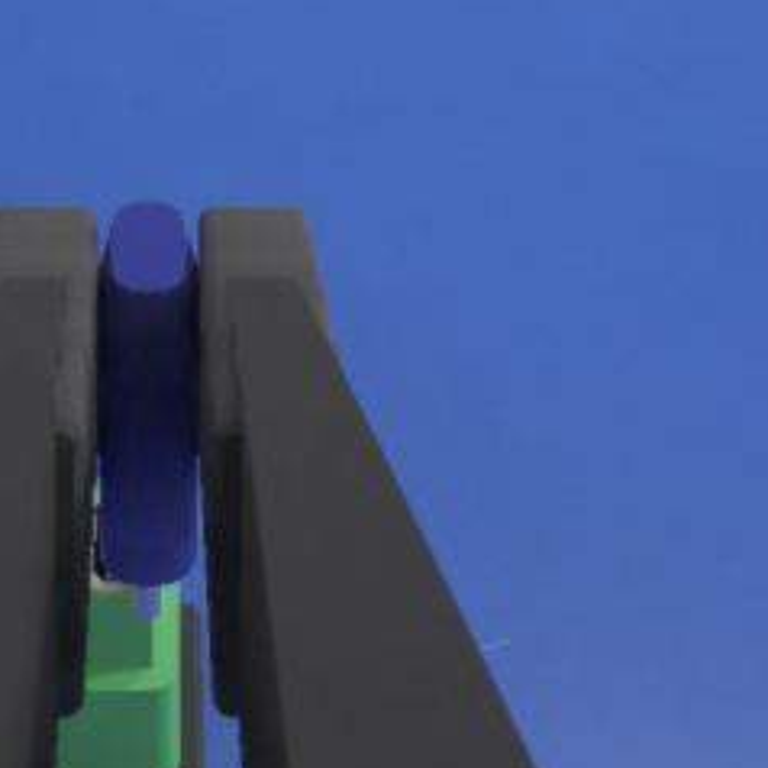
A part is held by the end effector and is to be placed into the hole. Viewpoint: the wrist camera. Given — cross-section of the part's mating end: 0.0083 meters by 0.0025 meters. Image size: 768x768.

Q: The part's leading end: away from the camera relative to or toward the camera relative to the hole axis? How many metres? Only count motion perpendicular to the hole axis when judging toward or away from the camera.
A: Toward, 0.0042 m
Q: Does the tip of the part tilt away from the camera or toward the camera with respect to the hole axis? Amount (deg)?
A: 0°
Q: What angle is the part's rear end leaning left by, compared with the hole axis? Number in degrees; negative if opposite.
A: 0
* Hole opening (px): (112, 538)
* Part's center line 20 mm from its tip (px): (148, 404)
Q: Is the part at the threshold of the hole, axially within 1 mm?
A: Yes
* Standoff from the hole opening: 0.0002 m
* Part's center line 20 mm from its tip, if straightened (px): (148, 405)
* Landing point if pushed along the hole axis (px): (148, 579)
